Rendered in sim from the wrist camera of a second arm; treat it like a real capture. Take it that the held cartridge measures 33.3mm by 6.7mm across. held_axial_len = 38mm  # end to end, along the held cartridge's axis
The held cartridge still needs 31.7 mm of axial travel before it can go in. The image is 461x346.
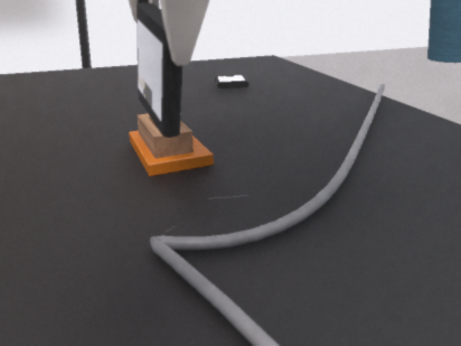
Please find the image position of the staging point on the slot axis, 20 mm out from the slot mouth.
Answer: (160, 90)

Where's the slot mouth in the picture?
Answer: (162, 122)

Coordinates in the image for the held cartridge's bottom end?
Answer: (157, 113)

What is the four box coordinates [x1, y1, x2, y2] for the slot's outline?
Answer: [148, 114, 178, 131]

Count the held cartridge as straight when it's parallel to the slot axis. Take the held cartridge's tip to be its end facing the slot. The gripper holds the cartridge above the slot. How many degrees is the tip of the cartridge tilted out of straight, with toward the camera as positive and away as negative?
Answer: -14.7°

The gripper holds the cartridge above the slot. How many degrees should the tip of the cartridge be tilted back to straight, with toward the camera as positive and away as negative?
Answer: +14.7°

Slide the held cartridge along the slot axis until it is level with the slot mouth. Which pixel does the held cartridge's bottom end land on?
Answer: (162, 193)

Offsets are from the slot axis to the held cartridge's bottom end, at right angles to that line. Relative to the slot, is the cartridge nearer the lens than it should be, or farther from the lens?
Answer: Nearer

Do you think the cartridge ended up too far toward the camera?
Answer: Yes

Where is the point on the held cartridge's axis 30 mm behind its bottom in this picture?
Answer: (158, 37)

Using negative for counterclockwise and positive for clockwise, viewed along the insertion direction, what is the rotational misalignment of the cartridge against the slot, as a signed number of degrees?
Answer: -5.0°

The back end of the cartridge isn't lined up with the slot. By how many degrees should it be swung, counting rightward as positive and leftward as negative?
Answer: -3.9°

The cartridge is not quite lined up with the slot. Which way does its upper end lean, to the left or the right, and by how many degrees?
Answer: To the right, 3.9°

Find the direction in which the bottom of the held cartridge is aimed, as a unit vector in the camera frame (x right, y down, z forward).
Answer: [-0.04, 0.91, 0.42]

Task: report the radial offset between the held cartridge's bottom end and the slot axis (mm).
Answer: 94.8 mm
